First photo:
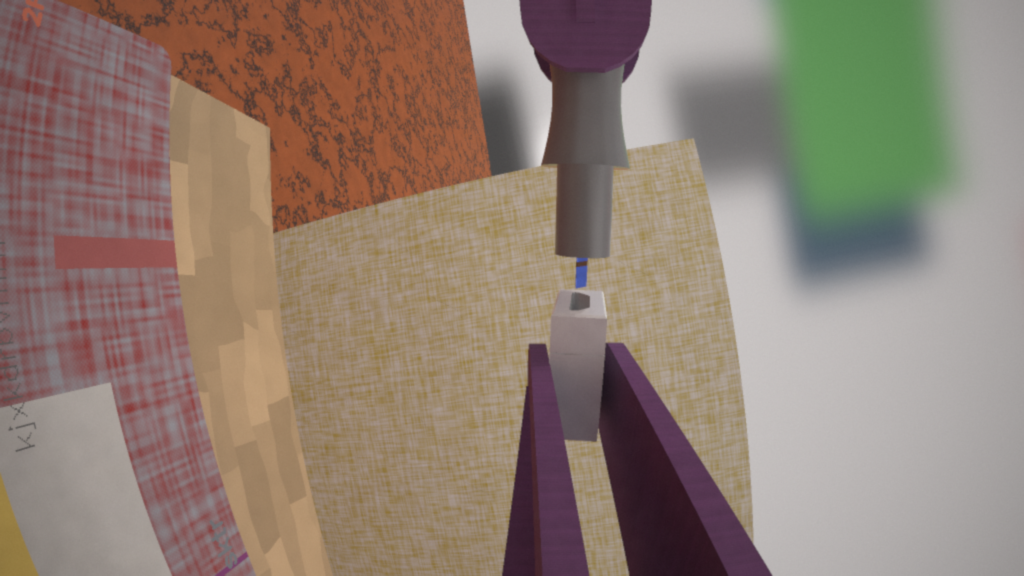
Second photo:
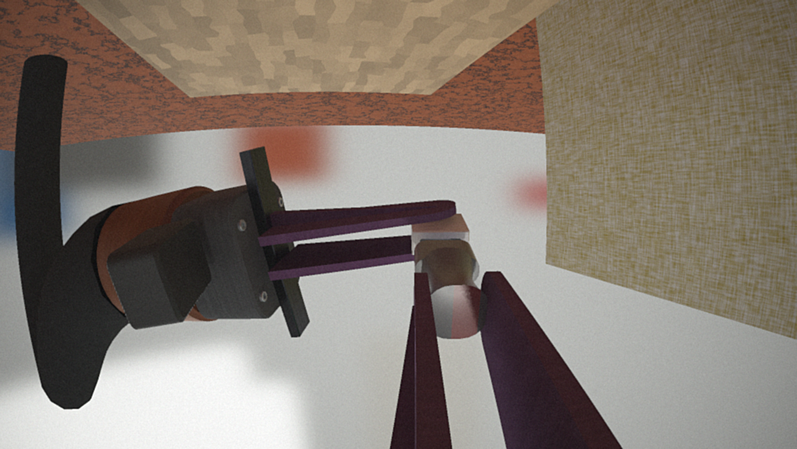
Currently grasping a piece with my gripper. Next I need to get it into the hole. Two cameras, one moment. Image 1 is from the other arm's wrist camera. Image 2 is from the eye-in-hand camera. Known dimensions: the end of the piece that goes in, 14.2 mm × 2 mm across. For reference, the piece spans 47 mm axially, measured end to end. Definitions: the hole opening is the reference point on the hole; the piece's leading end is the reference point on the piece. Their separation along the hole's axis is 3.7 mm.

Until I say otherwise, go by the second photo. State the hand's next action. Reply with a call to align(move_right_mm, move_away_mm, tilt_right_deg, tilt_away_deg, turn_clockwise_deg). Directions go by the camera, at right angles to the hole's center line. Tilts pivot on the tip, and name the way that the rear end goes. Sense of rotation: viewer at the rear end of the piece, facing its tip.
align(0.0, 0.0, 0, 0, 0)
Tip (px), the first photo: (581,281)
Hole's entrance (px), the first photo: (580,300)
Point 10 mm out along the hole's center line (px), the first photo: (582,248)
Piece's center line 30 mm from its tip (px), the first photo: (586,121)
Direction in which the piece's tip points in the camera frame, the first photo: [-0.02, 0.98, 0.20]
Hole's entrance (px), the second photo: (440,243)
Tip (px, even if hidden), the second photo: (441,246)
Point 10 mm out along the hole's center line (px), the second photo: (443,253)
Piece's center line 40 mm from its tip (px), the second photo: (454,300)
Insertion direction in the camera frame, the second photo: [0.02, -0.31, 0.95]
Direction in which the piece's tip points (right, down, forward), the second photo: [0.02, -0.31, 0.95]
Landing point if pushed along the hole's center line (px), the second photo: (440,243)
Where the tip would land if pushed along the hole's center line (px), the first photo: (580,300)
